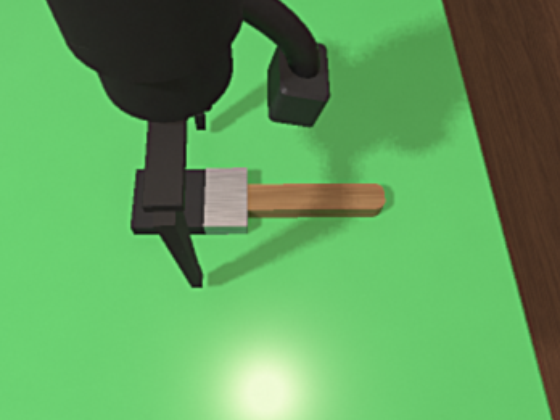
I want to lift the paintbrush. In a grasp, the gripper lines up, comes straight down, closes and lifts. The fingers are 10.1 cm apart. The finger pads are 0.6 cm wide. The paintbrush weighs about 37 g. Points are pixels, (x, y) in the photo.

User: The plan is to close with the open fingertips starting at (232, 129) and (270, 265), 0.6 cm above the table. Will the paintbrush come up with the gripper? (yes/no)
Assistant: yes
